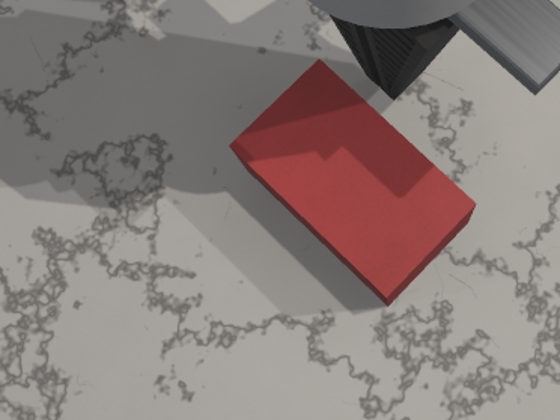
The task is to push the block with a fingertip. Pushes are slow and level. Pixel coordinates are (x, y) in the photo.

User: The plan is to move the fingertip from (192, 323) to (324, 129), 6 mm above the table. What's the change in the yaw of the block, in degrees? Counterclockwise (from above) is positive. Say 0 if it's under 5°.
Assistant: -43
